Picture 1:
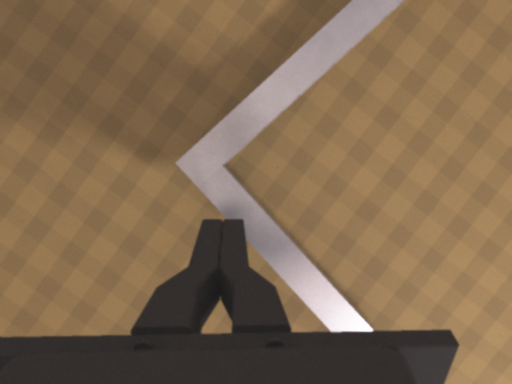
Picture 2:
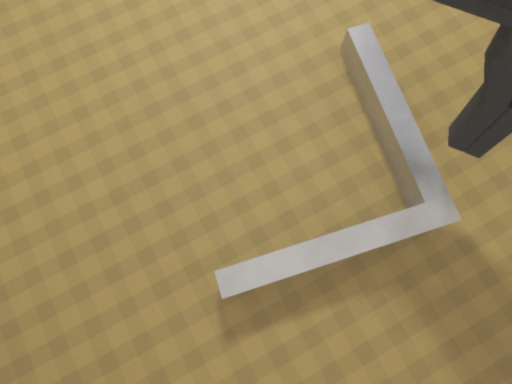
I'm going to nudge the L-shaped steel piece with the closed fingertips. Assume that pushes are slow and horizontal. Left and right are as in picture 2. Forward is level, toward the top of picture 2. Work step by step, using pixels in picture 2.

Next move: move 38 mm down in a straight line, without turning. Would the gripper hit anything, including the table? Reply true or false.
Path of the gripper's tip: (463, 142) to (427, 163)
Height above the table: 49 mm to 11 mm
After 25 mm, a finger hits the L-shaped steel piece at (426, 145).
Answer: true
